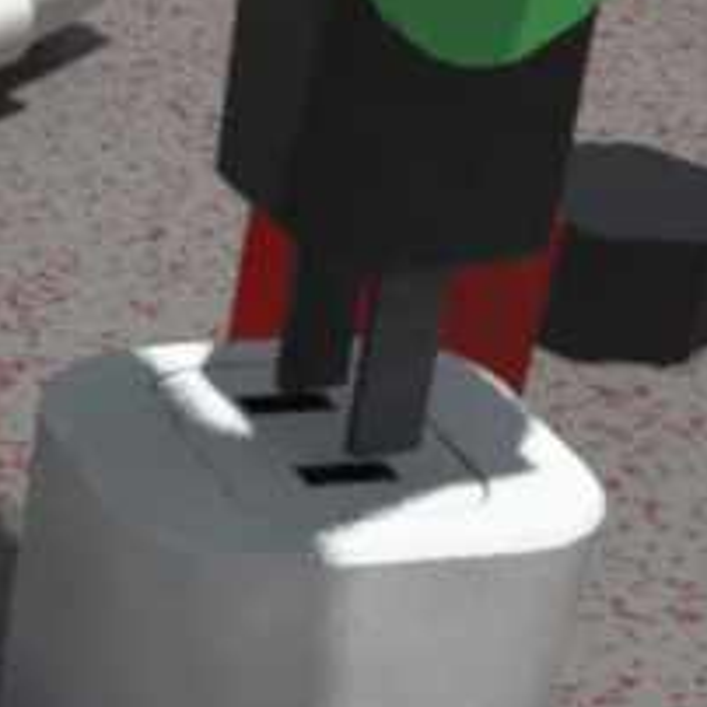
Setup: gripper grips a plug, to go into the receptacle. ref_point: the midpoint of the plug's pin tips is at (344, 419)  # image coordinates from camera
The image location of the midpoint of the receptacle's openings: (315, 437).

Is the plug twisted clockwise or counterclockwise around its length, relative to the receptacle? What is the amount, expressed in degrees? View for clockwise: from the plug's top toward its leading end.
counterclockwise, 4°
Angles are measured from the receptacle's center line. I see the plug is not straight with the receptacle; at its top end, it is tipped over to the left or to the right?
It is tipped to the left.
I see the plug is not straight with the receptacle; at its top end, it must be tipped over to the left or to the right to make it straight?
It must be tipped to the right.
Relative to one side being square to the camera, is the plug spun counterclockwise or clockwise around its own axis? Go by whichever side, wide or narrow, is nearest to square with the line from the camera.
counterclockwise
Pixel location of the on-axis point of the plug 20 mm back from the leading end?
(380, 198)
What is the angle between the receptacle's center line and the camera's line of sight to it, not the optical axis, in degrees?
64°
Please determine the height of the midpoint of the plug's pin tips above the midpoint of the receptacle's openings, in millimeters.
1.2 mm
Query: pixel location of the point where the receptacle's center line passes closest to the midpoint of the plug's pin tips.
(318, 424)
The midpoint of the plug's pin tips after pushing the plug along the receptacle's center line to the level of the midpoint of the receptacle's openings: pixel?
(342, 432)
